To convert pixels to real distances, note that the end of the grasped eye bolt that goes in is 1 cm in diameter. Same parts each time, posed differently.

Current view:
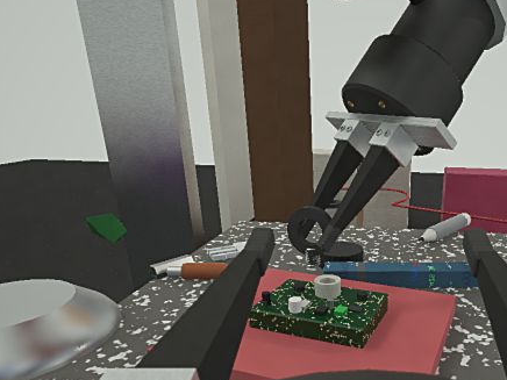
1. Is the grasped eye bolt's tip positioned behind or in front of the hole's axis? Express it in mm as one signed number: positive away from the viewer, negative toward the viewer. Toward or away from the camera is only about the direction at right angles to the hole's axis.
+13.9

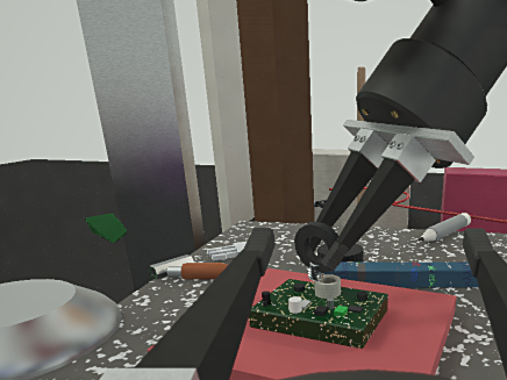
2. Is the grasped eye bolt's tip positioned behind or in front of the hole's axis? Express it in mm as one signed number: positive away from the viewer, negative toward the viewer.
+1.7

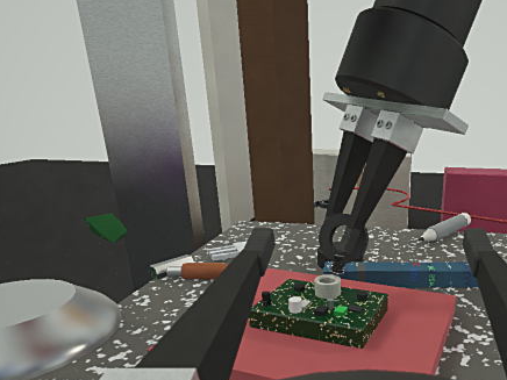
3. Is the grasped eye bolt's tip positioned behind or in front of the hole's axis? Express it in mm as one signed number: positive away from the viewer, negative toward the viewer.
+3.8

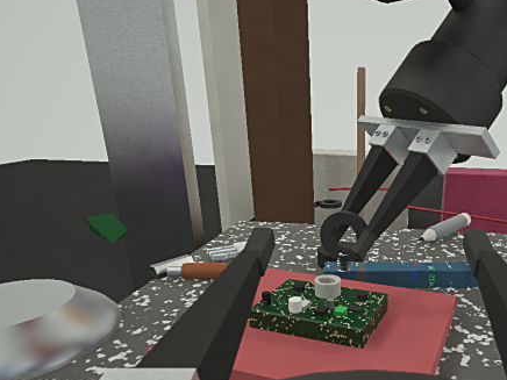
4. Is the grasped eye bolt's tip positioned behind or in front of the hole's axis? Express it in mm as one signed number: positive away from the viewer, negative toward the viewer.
+6.6

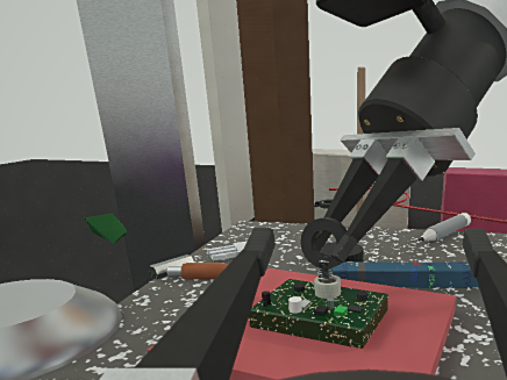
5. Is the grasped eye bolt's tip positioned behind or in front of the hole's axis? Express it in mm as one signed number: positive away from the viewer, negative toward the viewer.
+1.1

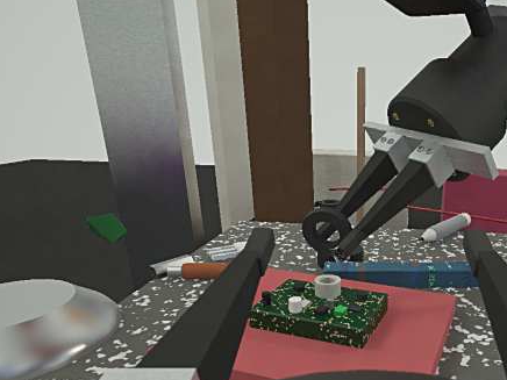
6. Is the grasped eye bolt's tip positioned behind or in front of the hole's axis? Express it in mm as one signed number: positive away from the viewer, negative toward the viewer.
+7.8

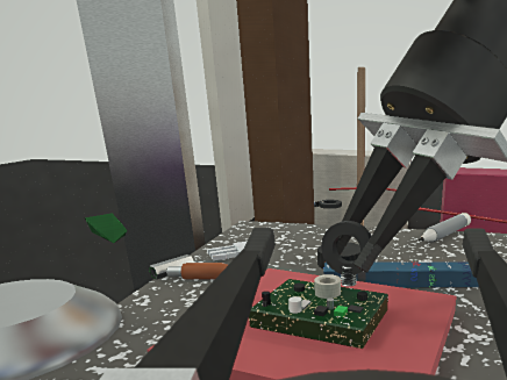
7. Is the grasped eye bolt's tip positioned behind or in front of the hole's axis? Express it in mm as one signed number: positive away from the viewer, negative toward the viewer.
-16.3

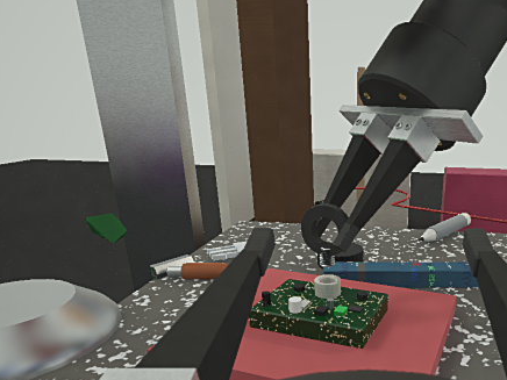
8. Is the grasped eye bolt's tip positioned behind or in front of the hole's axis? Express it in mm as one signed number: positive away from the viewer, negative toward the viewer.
0.0
